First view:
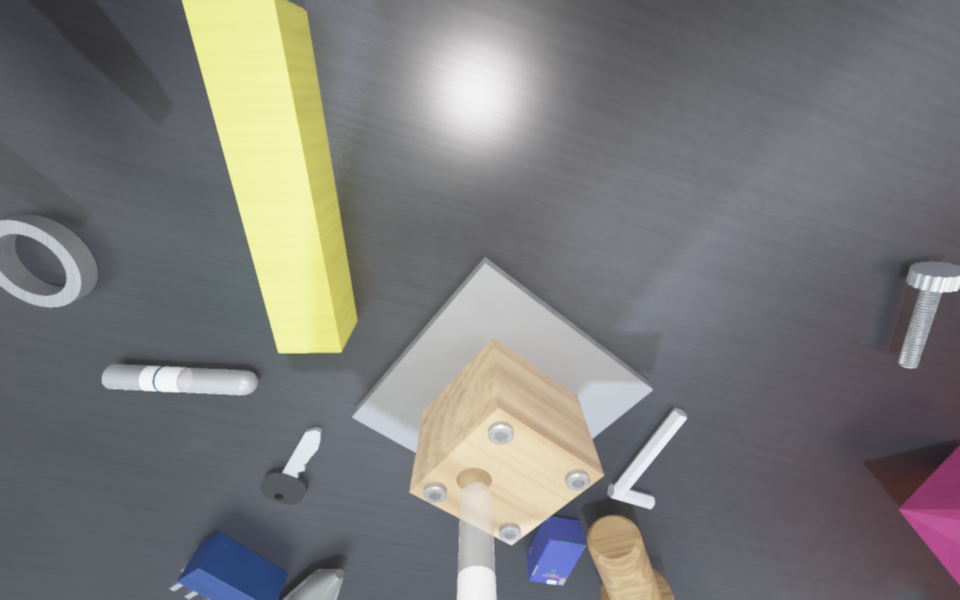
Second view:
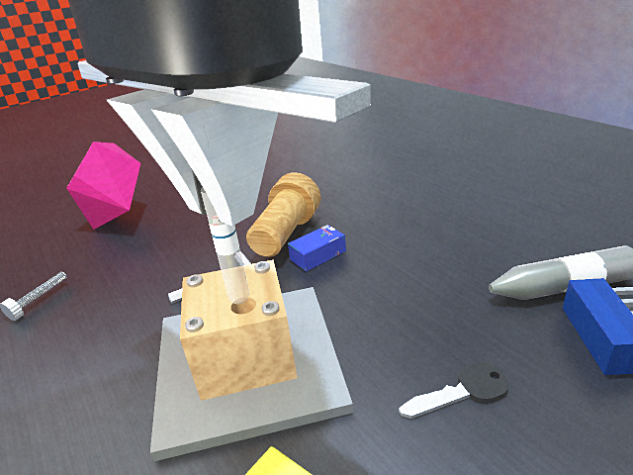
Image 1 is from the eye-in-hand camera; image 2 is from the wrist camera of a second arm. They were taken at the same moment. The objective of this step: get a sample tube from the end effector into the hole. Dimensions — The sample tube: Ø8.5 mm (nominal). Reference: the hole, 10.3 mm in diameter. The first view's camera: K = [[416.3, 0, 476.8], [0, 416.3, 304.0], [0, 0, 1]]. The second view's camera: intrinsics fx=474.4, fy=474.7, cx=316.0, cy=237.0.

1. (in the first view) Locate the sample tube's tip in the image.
[475, 485]
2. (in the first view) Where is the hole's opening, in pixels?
[474, 480]
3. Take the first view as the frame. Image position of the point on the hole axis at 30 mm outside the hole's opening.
[473, 591]
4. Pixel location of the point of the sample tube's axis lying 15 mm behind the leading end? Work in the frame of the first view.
[476, 535]
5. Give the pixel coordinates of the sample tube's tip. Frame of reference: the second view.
[240, 301]
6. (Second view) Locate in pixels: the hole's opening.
[243, 305]
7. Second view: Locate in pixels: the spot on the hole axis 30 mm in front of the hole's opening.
[229, 242]
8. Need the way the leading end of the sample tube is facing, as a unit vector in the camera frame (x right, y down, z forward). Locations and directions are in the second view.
[0.10, 0.84, 0.53]
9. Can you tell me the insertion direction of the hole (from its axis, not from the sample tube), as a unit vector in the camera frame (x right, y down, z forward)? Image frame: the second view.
[0.09, 0.84, 0.53]
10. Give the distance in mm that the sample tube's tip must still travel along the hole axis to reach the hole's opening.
2.3 mm
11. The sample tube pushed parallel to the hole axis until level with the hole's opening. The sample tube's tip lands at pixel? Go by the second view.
[241, 305]
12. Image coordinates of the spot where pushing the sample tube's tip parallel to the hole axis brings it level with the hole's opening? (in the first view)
[475, 478]
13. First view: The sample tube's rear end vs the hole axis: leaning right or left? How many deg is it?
0°
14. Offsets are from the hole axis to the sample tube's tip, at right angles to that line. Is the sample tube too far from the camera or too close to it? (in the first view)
Too close to the camera, by 0.7 mm.
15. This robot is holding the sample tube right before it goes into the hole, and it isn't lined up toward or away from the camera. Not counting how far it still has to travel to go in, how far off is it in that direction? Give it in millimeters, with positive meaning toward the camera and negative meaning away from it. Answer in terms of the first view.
+0.7 mm
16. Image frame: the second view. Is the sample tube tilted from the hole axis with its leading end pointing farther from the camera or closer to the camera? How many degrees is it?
0°
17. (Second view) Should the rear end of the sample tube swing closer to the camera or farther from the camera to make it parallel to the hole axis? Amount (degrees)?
0°
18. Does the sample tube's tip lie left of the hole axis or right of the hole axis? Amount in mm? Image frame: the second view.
0.9 mm left
